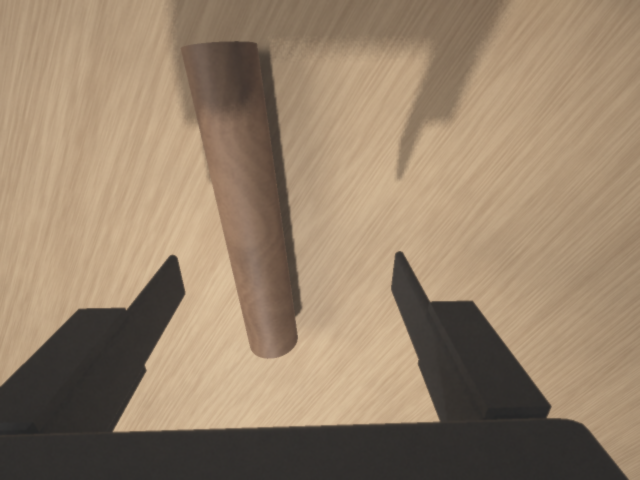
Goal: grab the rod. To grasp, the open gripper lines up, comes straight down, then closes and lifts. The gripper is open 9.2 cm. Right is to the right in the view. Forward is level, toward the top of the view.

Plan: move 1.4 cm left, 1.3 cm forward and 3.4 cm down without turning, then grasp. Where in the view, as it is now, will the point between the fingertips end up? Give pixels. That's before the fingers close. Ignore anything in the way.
(263, 216)

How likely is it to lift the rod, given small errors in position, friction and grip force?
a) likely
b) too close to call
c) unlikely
a

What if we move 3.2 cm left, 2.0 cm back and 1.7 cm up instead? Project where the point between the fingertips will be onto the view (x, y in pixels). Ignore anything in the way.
(210, 337)
